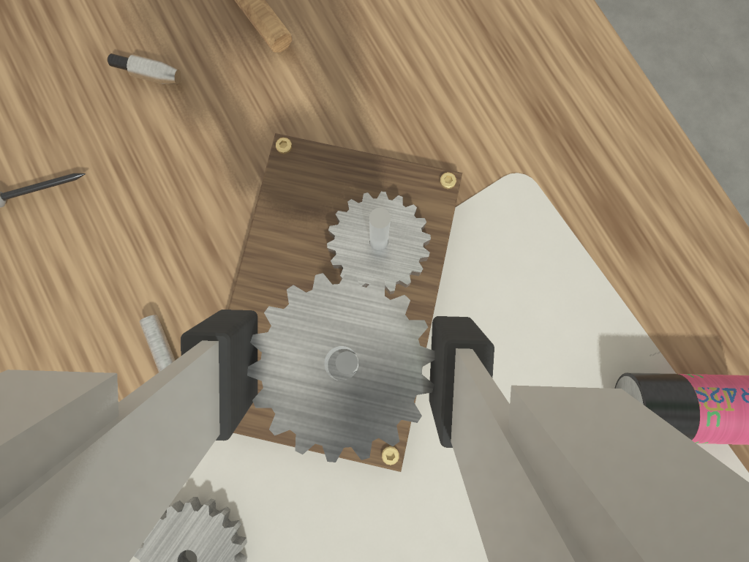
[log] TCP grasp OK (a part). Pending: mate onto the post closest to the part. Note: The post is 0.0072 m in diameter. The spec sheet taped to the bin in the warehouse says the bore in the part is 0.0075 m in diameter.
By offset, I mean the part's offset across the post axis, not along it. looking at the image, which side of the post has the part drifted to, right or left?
right
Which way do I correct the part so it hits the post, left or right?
left
